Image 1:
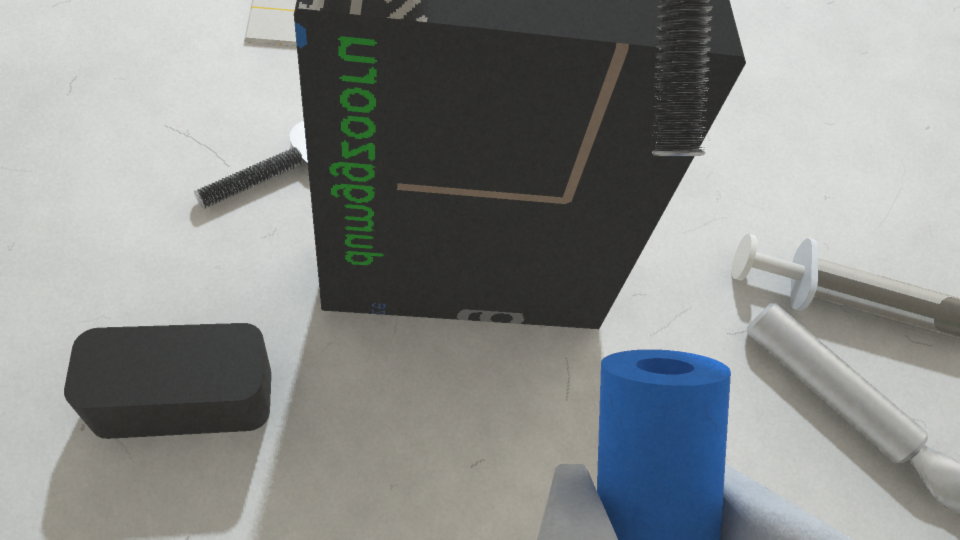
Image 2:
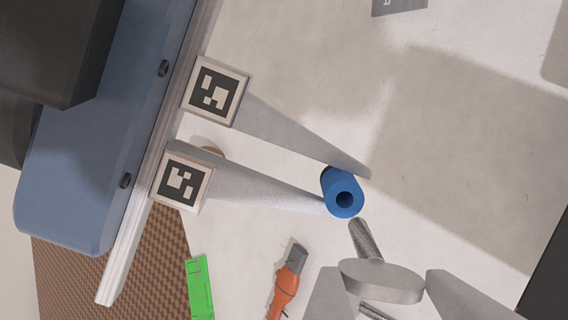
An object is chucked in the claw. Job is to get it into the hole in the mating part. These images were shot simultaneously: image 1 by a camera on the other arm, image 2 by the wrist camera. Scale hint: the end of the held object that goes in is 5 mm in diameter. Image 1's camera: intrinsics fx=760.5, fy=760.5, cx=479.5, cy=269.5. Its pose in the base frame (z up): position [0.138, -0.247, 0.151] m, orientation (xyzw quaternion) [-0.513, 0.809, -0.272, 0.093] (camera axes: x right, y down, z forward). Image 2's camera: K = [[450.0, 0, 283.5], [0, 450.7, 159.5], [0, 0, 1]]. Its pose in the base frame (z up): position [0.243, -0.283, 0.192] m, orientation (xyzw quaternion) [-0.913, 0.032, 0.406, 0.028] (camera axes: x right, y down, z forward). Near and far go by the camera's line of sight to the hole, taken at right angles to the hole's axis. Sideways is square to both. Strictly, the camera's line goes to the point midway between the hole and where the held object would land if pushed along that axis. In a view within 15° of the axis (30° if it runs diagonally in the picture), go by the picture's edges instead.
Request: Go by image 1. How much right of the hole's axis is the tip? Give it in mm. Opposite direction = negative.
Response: 0
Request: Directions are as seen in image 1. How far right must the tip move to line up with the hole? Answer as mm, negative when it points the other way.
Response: 0
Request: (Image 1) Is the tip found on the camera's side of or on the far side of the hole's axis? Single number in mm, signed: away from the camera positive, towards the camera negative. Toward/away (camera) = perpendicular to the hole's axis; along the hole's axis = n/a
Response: 1
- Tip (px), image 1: (678, 155)
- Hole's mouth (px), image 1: (664, 366)
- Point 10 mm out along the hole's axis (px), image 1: (669, 262)
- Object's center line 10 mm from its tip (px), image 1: (682, 43)
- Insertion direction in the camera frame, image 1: [-0.01, 0.99, 0.16]
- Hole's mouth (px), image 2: (344, 199)
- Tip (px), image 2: (357, 225)
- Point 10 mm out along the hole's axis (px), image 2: (348, 209)
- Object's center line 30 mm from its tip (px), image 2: (377, 275)
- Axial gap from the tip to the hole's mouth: 20 mm
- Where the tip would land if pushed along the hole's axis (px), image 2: (347, 203)
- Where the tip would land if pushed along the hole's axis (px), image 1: (668, 362)
